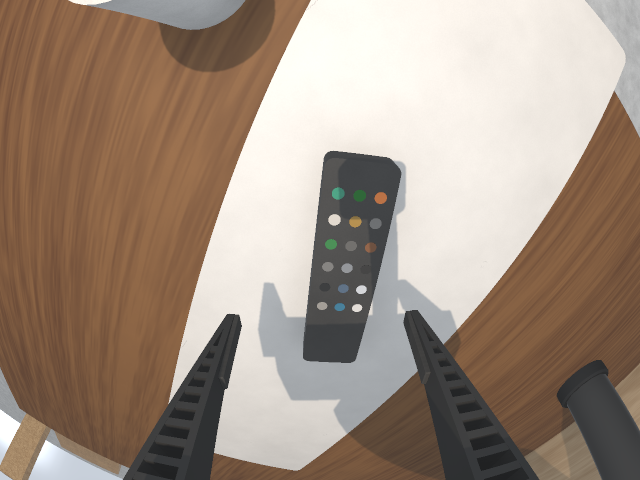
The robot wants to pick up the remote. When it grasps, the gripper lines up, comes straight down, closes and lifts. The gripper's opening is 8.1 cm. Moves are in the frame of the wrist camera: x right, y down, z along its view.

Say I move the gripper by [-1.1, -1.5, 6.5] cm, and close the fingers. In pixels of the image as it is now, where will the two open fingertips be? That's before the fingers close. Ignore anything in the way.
[248, 275] and [365, 273]

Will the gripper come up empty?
Yes

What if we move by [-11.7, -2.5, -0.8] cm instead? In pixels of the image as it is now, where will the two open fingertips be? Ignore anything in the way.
[56, 264] and [166, 267]

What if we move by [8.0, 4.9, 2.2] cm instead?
[388, 388] and [504, 371]

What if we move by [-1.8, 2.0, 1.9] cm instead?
[219, 344] and [362, 344]

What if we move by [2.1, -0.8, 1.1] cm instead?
[285, 300] and [436, 295]

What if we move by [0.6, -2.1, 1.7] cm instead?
[258, 274] and [407, 271]

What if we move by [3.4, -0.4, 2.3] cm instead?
[311, 305] and [449, 298]
